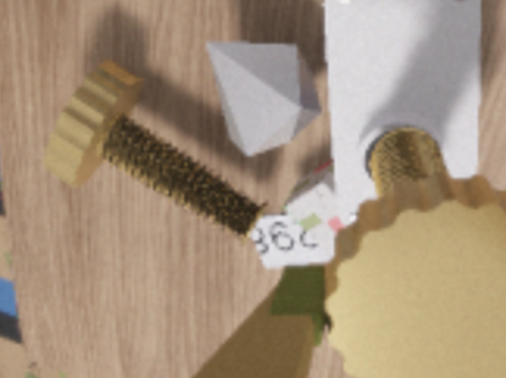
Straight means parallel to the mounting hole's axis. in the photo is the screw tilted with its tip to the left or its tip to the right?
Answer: left
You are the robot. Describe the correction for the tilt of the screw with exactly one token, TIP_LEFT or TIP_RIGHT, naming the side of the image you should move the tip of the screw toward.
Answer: TIP_RIGHT
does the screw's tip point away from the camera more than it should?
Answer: yes
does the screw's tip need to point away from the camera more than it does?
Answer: no
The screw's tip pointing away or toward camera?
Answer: away
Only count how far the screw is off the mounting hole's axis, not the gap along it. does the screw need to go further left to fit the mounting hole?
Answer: yes
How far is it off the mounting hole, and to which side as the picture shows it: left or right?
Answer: 1.6 mm to the right
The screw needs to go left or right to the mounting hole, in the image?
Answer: Left
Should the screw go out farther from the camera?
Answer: Yes
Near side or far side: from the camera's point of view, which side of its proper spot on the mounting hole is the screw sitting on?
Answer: Near side
